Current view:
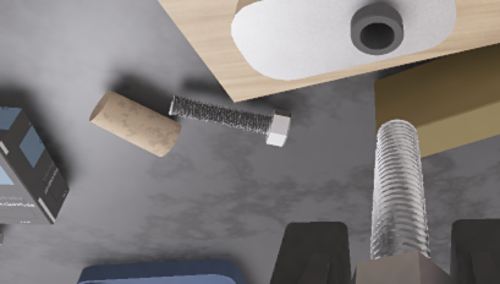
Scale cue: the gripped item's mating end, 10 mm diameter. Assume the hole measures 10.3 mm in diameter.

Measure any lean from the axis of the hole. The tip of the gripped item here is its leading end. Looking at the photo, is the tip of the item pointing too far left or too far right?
It's pointing too far right.
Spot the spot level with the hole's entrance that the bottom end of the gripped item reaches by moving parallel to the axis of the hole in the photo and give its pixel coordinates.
(389, 35)
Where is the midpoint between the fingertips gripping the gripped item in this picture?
(400, 251)
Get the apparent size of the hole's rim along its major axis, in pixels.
35 px
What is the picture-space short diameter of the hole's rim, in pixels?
27 px
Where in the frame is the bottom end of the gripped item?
(397, 136)
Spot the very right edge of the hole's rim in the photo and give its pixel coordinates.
(394, 35)
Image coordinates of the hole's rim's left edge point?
(359, 37)
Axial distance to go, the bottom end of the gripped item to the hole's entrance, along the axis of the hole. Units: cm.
3.74 cm
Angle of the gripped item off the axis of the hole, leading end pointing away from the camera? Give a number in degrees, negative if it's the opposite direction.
22
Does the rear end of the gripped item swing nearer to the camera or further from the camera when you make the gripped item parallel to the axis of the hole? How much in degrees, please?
Further, 22 deg
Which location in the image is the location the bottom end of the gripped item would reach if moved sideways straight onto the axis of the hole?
(382, 138)
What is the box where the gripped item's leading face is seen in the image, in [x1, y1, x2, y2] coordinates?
[377, 119, 417, 153]
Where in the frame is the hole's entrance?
(377, 36)
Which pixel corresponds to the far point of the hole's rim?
(378, 49)
